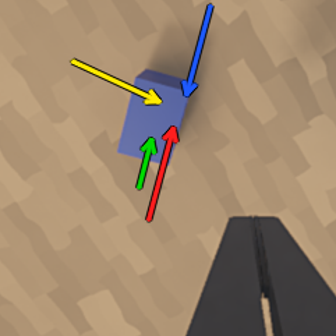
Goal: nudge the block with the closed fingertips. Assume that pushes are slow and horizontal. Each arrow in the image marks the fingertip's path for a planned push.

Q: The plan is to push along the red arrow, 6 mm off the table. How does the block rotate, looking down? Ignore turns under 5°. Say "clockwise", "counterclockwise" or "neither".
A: counterclockwise
